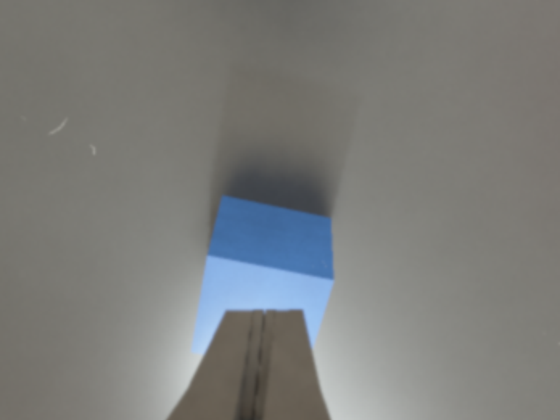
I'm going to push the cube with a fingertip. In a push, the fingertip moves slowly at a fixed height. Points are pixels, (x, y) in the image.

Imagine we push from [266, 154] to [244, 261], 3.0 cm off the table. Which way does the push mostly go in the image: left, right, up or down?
down

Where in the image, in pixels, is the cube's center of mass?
[263, 283]

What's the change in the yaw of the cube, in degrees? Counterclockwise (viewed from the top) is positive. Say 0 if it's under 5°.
16
